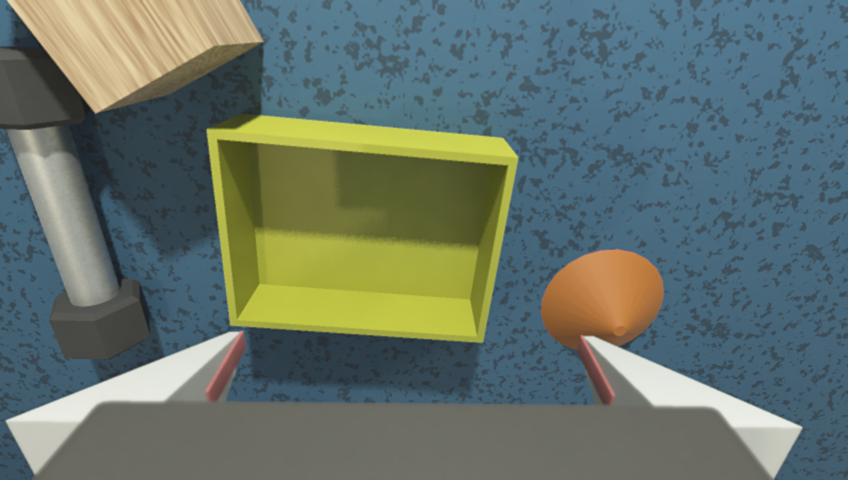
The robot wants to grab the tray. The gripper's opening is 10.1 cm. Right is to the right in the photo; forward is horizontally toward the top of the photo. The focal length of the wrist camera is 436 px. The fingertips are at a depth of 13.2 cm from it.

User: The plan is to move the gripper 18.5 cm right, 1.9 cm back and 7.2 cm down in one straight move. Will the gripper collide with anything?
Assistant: No.

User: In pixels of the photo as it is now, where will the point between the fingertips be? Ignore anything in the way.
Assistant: (805, 272)

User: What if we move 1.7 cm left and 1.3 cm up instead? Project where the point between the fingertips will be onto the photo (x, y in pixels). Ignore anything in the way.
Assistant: (349, 371)

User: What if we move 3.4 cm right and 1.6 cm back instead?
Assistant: (518, 380)

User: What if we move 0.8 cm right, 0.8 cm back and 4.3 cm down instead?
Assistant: (434, 288)

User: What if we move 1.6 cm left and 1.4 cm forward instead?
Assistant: (357, 301)
